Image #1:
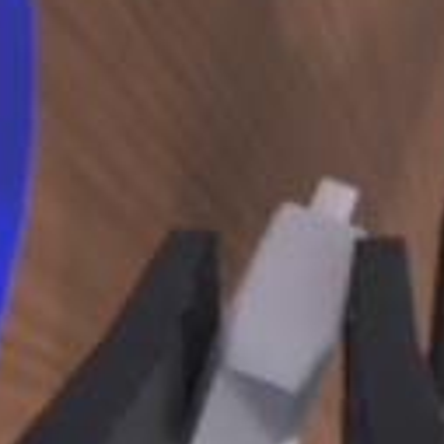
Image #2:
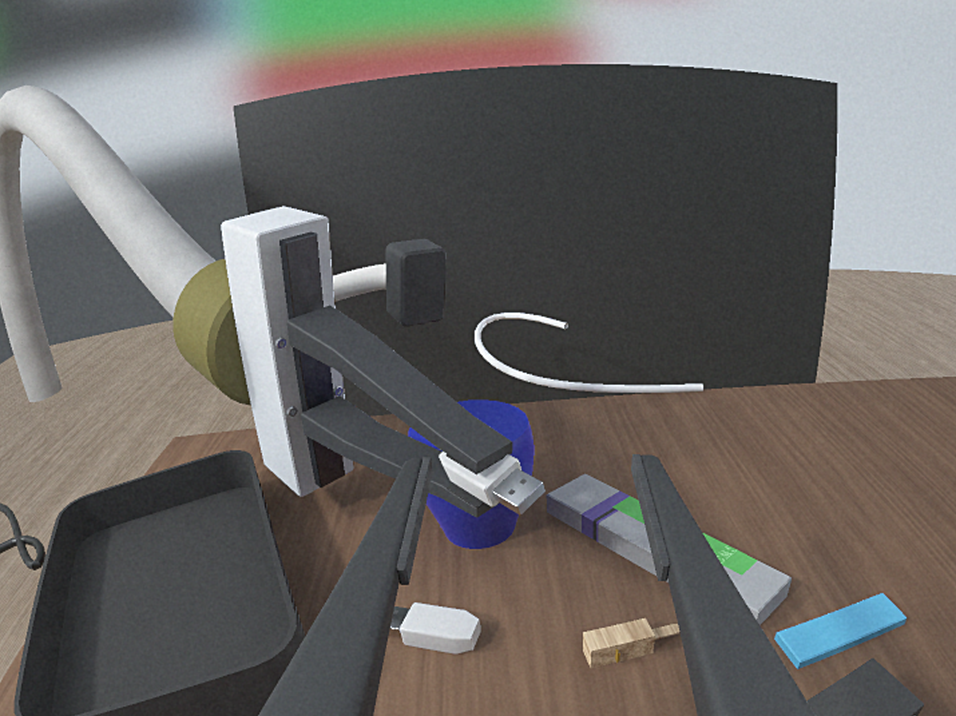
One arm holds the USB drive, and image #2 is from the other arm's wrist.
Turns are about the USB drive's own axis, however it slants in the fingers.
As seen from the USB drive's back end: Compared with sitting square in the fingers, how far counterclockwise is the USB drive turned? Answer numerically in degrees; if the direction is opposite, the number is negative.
-18

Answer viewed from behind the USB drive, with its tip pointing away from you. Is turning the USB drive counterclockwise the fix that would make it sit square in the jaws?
yes

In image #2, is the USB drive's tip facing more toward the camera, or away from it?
toward

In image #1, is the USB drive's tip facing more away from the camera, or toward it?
away

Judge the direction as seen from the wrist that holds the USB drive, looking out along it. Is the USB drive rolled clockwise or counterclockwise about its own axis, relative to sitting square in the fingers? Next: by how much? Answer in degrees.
clockwise, 18°
